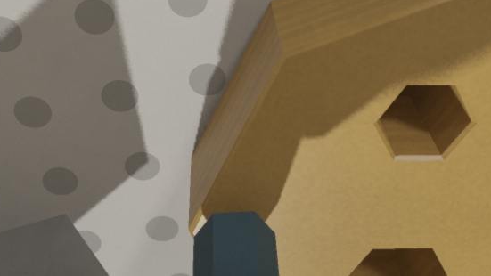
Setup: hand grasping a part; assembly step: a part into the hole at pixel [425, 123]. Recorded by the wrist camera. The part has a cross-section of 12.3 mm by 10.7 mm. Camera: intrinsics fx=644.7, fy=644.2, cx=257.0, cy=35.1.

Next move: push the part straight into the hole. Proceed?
Not yet. Tilt the part's tail end 3° to the right and 10° toward the viewer, pivoting on its tip. Twist it 3° clockwise, as seen from its tail end. Move the part 31.7 mm to the right and 9.1 mm toward the viewer. Then guide it straight in.

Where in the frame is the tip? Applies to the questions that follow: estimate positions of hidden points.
(234, 232)

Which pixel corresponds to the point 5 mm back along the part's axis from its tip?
(235, 261)

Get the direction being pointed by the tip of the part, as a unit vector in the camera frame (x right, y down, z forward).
[-0.05, -0.59, 0.81]

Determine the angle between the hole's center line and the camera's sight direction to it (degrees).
38

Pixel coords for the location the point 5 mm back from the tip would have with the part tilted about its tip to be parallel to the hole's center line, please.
(235, 257)

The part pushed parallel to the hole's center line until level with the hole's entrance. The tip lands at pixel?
(233, 219)

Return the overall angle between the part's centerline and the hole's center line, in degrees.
10
